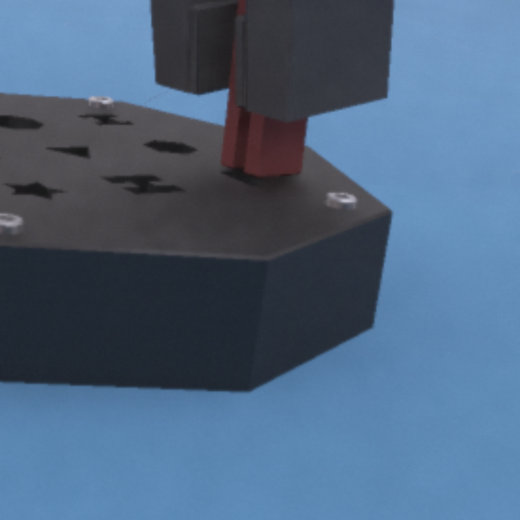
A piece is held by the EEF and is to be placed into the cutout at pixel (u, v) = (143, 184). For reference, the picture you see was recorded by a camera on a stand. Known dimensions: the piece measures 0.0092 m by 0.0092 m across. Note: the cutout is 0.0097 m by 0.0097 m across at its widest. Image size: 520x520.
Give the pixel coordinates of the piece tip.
[260, 170]
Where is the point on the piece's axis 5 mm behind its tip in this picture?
[263, 140]
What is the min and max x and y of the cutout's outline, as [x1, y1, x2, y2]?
[99, 174, 188, 194]
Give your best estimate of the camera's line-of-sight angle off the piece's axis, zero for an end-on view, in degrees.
79
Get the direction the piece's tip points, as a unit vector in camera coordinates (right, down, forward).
[-0.08, 0.97, 0.23]
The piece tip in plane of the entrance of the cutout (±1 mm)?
yes
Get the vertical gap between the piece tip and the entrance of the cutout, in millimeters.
0.3
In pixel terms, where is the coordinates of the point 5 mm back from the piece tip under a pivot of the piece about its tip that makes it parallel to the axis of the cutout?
[264, 140]
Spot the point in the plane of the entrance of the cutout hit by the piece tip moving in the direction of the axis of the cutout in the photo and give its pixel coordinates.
[260, 172]
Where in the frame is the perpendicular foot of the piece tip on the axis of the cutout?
[144, 182]
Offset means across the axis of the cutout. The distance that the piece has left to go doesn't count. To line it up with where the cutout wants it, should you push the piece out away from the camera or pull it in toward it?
Pull in
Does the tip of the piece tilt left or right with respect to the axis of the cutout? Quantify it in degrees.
1° right
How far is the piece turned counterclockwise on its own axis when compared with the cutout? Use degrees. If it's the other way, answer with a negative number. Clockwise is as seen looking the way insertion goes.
+1
